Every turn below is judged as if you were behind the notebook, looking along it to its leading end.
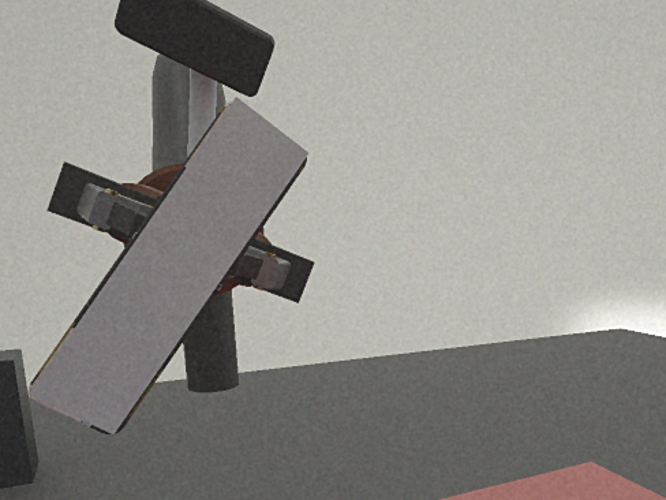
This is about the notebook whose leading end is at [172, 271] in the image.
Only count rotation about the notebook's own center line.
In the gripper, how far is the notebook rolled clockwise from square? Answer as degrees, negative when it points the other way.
-12.9
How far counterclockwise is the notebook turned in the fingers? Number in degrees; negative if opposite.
12.9
